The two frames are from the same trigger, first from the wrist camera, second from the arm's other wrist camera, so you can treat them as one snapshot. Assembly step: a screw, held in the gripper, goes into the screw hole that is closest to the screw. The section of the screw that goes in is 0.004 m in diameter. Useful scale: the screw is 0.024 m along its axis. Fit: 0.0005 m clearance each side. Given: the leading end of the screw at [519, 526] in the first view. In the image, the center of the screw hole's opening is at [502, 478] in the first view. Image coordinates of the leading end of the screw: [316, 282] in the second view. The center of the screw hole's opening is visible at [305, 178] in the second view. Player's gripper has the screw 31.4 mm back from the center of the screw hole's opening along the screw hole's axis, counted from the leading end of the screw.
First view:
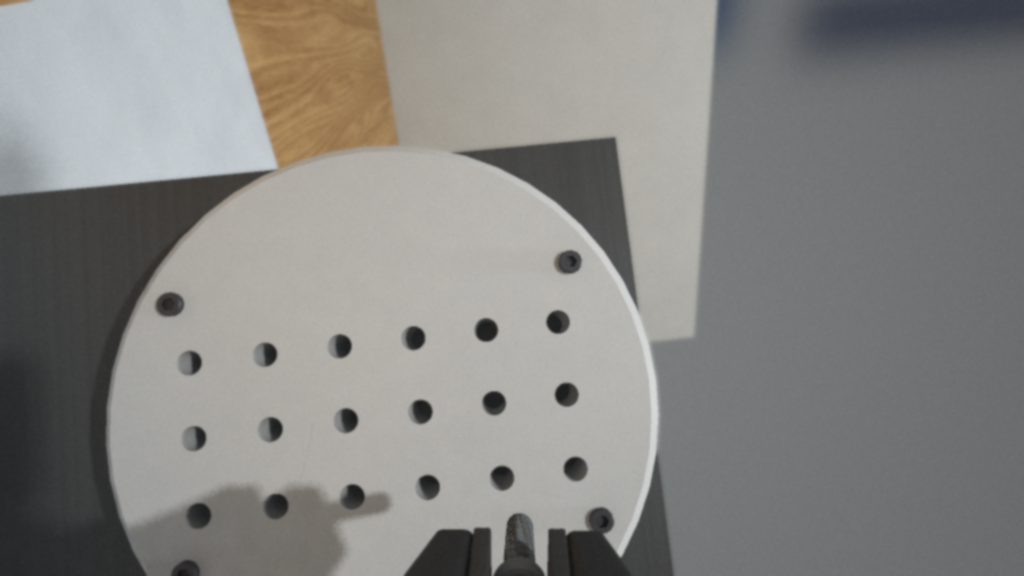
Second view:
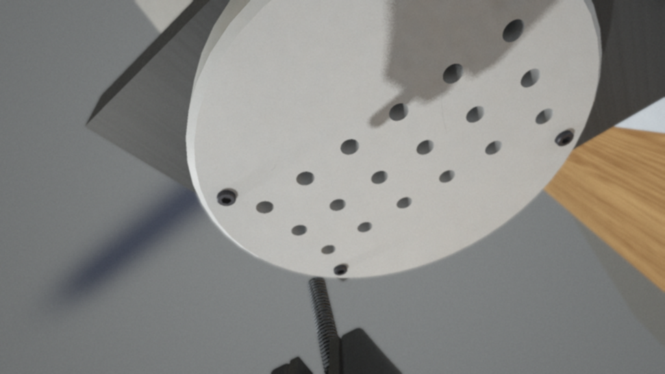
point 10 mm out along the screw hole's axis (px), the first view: [502, 490]
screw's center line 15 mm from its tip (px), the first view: [519, 566]
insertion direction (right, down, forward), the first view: [-0.04, 0.10, 0.99]
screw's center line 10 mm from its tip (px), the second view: [325, 325]
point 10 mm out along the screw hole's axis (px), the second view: [310, 205]
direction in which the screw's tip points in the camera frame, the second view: [-0.22, -0.65, 0.73]
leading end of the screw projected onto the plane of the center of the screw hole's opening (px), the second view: [298, 182]
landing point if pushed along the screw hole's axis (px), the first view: [512, 477]

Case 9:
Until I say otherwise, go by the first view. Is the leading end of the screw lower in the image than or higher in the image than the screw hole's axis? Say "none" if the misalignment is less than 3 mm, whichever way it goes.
none

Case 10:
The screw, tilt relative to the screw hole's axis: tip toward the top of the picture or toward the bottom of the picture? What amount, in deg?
up, 1 degree

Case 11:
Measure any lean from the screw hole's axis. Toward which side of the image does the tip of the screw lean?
Right

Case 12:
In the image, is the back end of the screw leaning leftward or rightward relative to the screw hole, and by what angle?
Leftward, 3°
